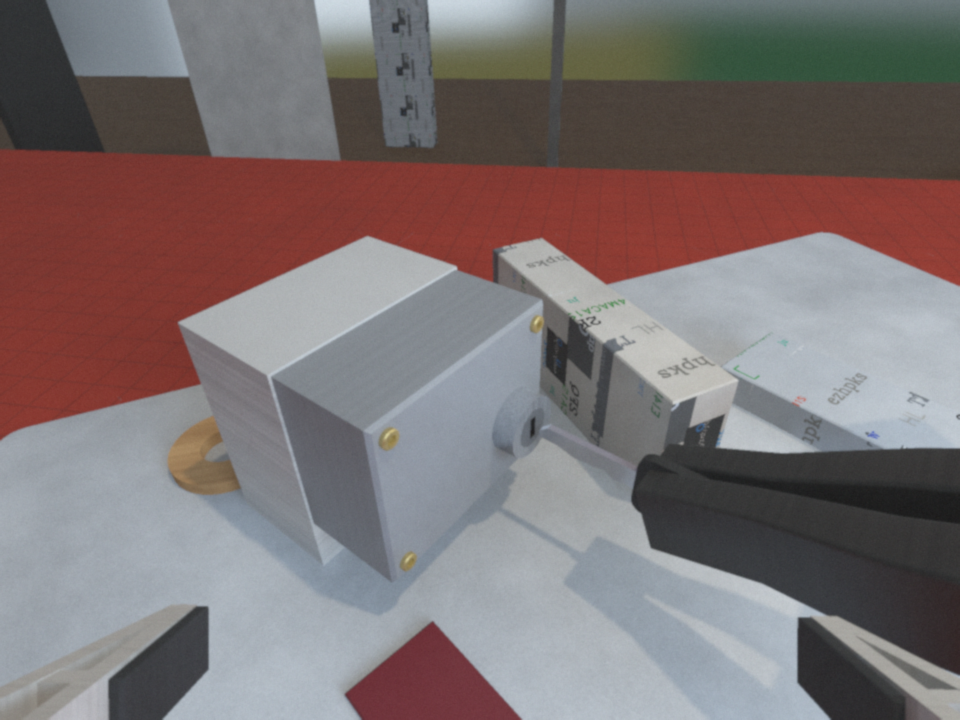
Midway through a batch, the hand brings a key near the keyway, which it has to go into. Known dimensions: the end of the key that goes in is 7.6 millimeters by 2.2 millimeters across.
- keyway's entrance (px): (532, 427)
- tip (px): (540, 431)
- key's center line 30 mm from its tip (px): (627, 474)
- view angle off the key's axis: 68 degrees
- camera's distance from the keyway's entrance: 18.7 cm
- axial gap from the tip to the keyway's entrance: 0.003 m
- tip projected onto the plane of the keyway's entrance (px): (533, 427)

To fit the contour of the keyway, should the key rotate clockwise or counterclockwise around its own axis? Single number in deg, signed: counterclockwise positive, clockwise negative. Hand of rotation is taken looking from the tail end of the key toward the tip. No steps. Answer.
0

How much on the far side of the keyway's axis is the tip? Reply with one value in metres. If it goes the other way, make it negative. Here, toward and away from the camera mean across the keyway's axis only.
0.001

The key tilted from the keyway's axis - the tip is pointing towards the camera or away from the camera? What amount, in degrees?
towards, 1 degree
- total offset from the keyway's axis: 0.001 m
